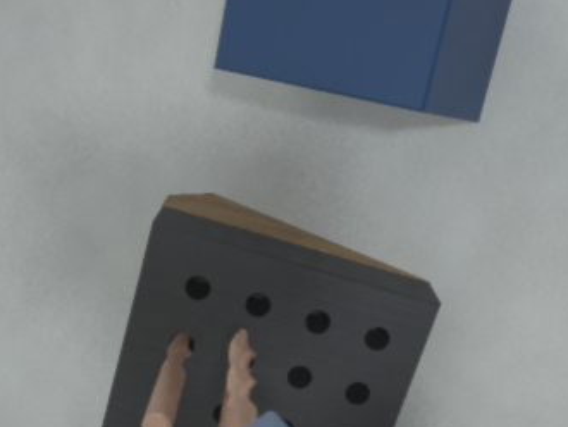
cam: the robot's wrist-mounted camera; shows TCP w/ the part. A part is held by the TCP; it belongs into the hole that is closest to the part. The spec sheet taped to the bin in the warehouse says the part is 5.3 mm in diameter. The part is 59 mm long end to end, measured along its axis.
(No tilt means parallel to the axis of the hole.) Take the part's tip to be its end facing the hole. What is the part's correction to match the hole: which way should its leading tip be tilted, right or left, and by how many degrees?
Right, 2.3 degrees
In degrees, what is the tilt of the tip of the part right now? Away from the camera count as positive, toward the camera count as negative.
-1.9°
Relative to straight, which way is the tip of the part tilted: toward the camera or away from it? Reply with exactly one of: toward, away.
toward
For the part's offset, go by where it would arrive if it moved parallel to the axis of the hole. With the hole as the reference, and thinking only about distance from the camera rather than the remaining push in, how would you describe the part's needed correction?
Closer to the camera
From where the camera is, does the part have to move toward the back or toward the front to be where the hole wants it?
front
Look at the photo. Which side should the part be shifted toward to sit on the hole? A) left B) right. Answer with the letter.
B
